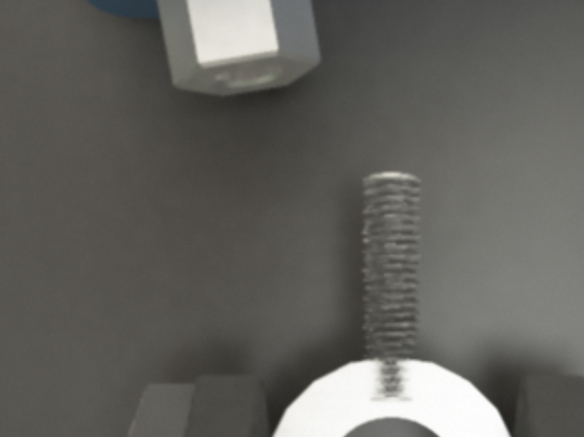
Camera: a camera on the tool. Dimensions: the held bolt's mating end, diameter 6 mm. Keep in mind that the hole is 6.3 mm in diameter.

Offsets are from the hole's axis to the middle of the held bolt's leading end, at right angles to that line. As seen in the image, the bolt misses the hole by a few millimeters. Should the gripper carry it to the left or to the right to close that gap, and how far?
To the left, 12 mm
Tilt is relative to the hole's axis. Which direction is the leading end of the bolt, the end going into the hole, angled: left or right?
right
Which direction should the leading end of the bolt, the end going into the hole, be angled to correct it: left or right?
left
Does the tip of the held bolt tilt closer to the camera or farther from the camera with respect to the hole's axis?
farther
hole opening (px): (247, 76)
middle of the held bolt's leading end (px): (391, 179)
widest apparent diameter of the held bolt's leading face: 57 px
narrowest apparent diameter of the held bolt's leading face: 14 px
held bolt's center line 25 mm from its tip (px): (391, 426)
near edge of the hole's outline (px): (244, 69)
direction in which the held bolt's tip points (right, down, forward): [0.00, -1.00, -0.04]
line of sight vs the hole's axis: 76°
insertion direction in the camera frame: [-0.16, -0.98, -0.14]
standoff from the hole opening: 12 mm
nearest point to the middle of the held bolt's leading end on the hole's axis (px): (269, 199)
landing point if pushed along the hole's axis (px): (371, 56)
